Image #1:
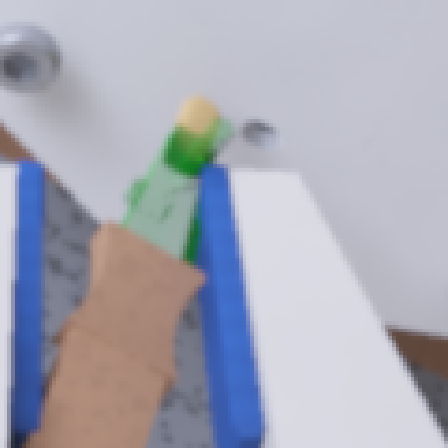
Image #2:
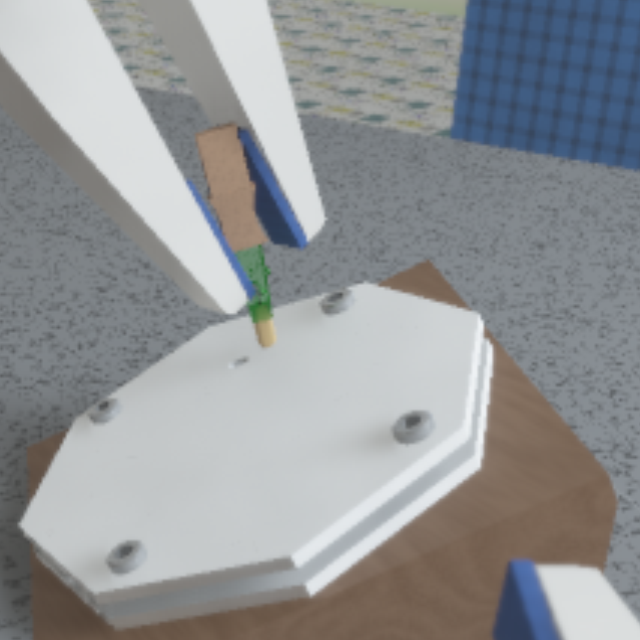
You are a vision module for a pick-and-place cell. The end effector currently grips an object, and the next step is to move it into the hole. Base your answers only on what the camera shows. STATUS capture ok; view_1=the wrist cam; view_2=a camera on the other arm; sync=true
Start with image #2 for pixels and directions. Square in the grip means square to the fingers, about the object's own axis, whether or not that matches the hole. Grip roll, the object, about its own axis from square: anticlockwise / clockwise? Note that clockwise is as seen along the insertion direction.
Clockwise
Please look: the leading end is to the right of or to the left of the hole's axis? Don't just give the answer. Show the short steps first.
Leading end at (268, 345), hole at (238, 362)
Gap along the axis ≈ 1.1 mm
Pushed straight in, it lands at (270, 350)
Its miss has a component of 34.1 px to the right
Scale that way ≈ 5.34 px/mm
Offset = 34.1 / 5.34 = 6.4 mm
Answer: Right
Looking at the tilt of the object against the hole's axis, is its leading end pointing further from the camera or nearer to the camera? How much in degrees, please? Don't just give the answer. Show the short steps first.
If it were straight, the object would be seen about 65° from end-on
It's seen about 66° from end-on
Its tail end leans 66 - 65 = 1° further from the camera, so its leading end points nearer to the camera
Answer: Nearer, 1°
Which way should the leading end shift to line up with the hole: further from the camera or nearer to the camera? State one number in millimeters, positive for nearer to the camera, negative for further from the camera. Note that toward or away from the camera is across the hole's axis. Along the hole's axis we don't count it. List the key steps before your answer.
Image #2: leading end at (268, 345), hole at (238, 362)
Image #1: leading end at (204, 104), hole at (262, 135)
Let g be the gap along the axis, d the offset away from image #2's camera, and s the offset to the right in image #2
s ≈ 6.4 mm
In image #2 it looks 0.5 mm out along the axis: 0.9 g + 0.43 d - 0.01 s = 0.5
In image #1 it looks -4.9 mm across the axis (right is positive): -0.52 d - 0.85 s = -4.9
Solving: g = 1.1 mm, d = -1.0 mm
Answer: -1.0
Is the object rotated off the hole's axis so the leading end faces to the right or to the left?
Left
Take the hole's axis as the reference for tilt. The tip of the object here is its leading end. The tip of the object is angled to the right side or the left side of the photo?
It is angled to the left side.
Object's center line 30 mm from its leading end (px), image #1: (116, 352)
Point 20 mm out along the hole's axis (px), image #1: (256, 310)
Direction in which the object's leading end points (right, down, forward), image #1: [0.30, -0.54, 0.79]
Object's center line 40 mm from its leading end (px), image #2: (218, 140)
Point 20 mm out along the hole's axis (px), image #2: (195, 272)
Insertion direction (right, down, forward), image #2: [0.43, 0.79, 0.45]
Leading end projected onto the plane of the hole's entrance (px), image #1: (205, 96)
